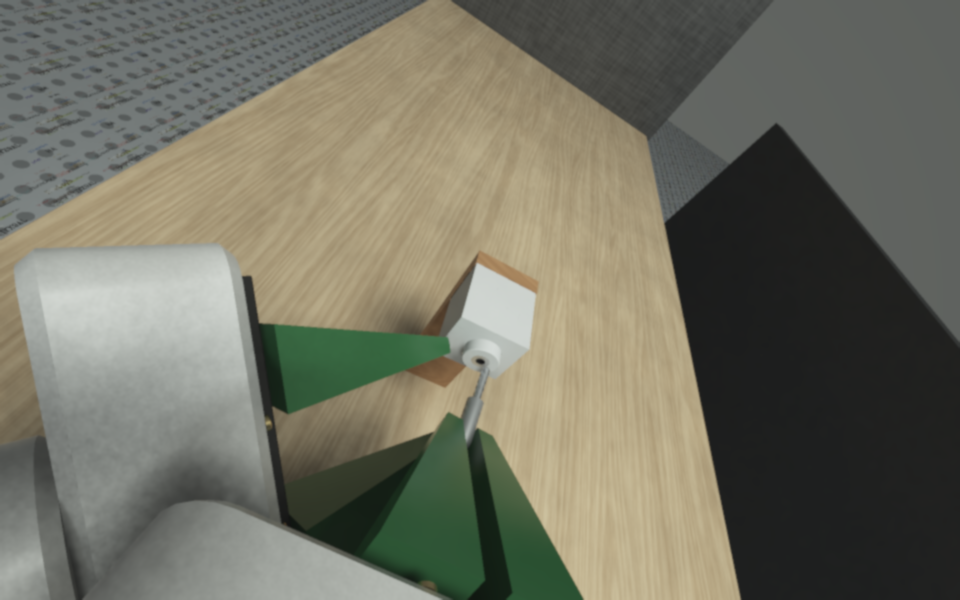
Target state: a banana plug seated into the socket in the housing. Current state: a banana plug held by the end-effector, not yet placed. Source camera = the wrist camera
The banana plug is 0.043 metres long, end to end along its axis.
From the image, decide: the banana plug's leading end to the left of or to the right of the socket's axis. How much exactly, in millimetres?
right, 3.6 mm
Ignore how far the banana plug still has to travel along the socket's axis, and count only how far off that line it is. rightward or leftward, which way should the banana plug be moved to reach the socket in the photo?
leftward
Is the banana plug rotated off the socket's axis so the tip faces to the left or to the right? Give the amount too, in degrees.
right, 6°
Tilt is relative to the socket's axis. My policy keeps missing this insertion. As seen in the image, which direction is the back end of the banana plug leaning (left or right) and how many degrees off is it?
Left, 6 degrees
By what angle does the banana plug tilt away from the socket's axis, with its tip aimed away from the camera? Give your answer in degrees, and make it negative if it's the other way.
-2
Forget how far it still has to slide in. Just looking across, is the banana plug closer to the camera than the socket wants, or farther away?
farther away
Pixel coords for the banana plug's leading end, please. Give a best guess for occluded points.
(486, 368)
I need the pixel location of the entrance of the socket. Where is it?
(480, 361)
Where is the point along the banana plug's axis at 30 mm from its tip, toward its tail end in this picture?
(467, 425)
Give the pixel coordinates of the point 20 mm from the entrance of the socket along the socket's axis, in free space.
(472, 398)
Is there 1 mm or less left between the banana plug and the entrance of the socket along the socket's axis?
yes
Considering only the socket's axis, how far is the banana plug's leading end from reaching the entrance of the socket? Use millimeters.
0.3 mm
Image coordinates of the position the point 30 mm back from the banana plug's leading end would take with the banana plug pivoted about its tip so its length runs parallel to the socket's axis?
(474, 426)
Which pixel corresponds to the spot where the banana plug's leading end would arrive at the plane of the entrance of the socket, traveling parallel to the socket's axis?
(486, 368)
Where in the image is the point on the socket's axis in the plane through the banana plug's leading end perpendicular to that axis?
(480, 361)
